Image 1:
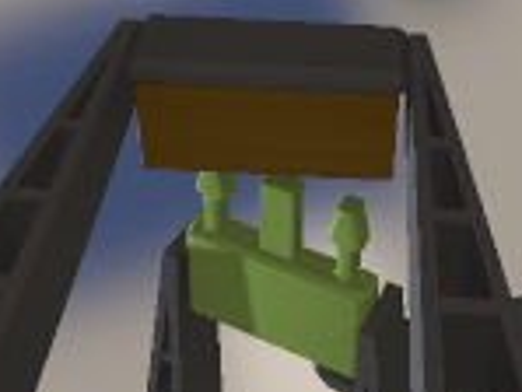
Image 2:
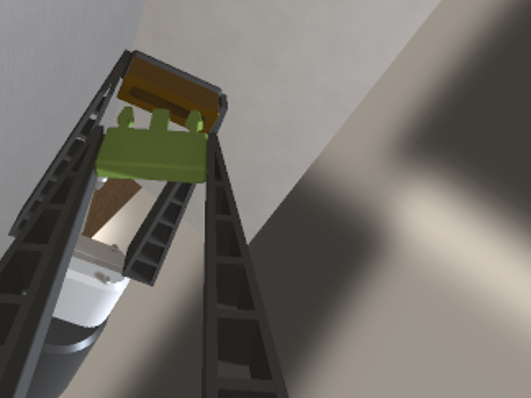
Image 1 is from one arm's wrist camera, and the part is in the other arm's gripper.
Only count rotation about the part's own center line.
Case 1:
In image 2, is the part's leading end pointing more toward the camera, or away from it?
Away

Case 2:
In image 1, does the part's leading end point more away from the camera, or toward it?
Toward
